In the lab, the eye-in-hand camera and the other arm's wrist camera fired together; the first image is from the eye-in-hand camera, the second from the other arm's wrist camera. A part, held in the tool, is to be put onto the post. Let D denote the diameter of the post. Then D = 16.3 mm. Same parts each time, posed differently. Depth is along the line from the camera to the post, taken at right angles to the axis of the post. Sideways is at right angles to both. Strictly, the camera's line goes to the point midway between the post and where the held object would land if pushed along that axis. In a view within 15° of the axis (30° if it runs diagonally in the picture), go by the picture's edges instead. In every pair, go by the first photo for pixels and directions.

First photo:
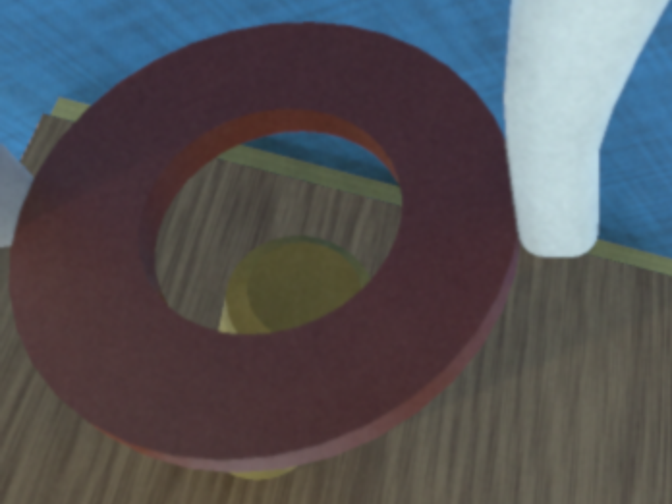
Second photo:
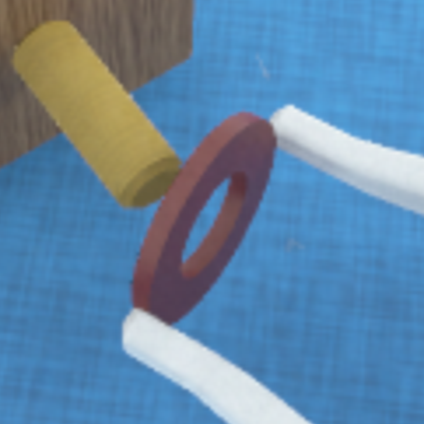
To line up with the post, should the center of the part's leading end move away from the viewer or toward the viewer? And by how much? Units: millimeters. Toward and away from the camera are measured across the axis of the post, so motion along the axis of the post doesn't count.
Toward, 0.7 mm

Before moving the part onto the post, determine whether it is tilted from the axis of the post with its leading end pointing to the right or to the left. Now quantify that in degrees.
Right, 21 deg

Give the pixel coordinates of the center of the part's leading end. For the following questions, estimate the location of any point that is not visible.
(283, 234)

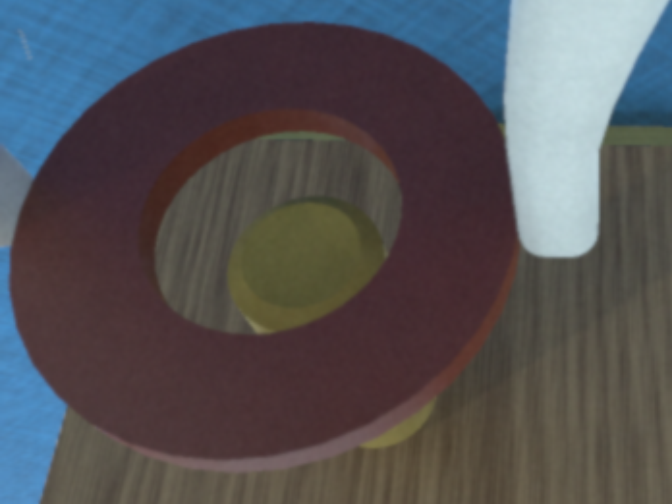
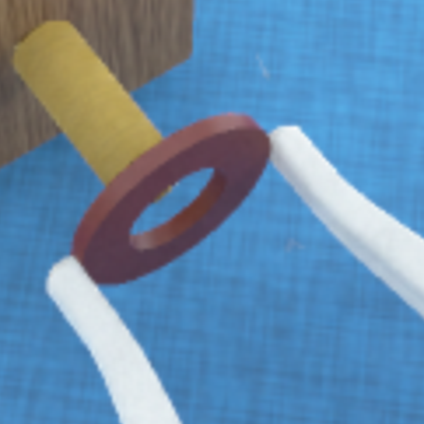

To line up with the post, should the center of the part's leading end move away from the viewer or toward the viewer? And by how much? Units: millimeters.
Toward, 2.0 mm

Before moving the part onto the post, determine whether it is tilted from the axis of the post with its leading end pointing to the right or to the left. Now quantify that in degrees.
0 deg

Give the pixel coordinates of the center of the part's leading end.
(283, 234)

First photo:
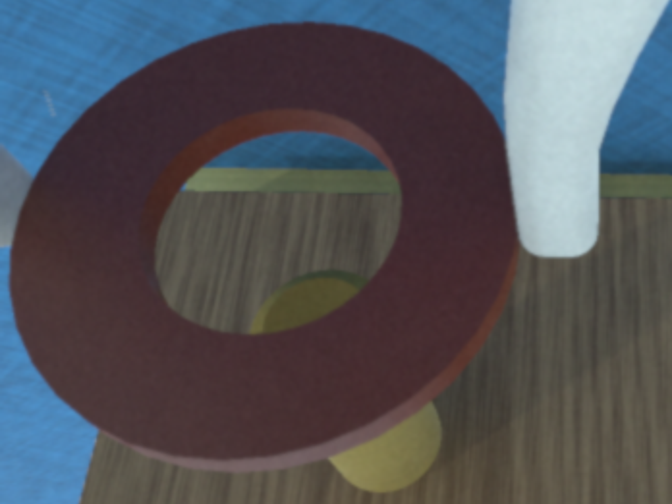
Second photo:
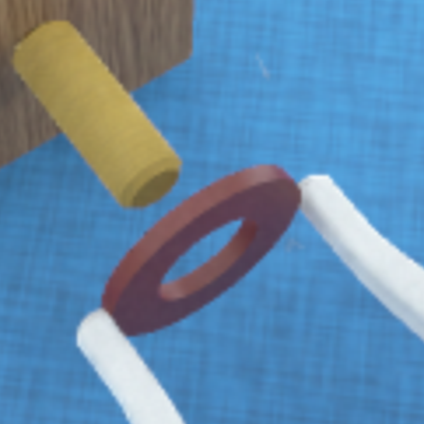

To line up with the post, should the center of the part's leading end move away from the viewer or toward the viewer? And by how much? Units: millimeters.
Toward, 4.3 mm

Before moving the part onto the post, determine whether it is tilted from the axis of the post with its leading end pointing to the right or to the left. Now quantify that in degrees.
0 deg

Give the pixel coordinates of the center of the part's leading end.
(283, 234)

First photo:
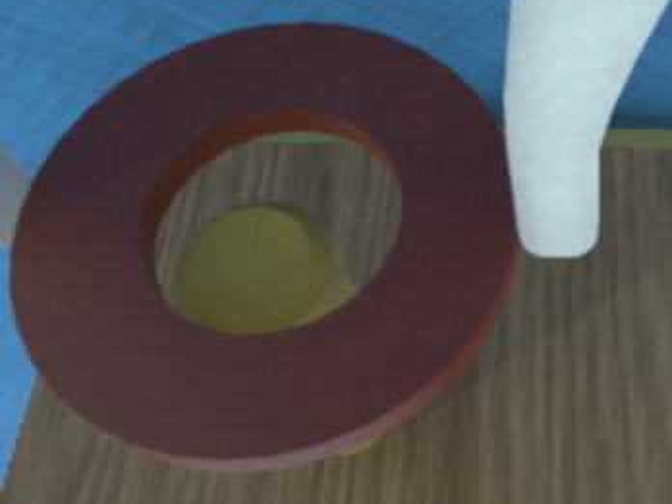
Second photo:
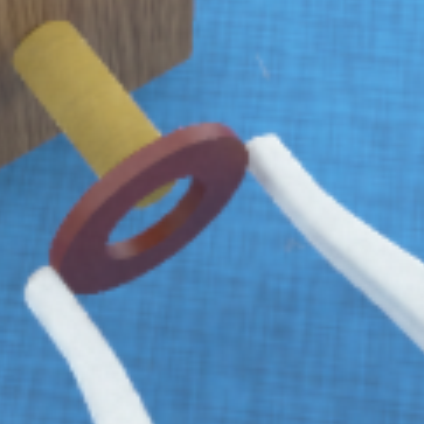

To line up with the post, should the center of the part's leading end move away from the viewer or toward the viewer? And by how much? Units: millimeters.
Toward, 0.5 mm

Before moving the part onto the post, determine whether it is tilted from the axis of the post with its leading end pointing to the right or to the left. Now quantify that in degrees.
0 deg

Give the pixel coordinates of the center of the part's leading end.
(283, 234)

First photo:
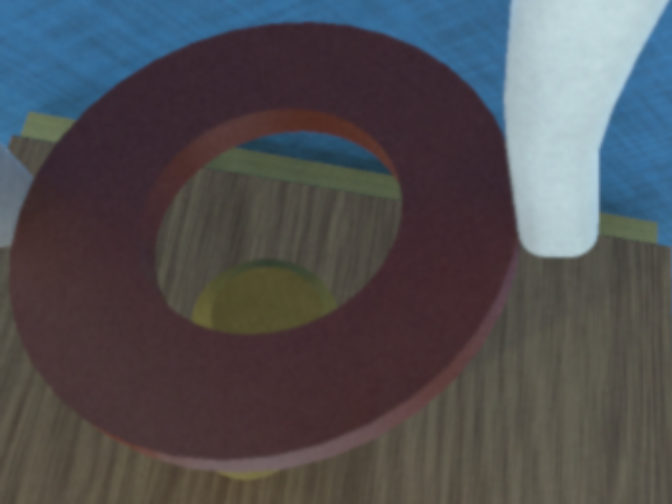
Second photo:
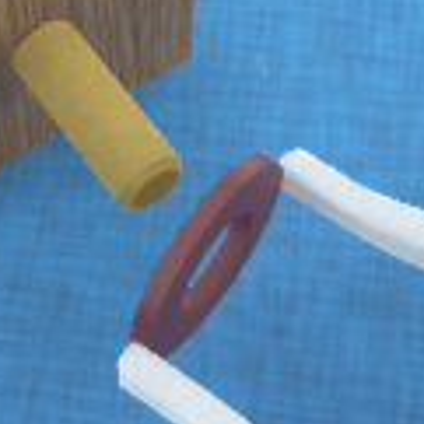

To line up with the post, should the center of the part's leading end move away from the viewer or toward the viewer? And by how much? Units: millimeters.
Toward, 2.4 mm

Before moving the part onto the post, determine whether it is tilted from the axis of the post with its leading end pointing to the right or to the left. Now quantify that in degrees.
Right, 19 deg

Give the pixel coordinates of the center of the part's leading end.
(283, 234)
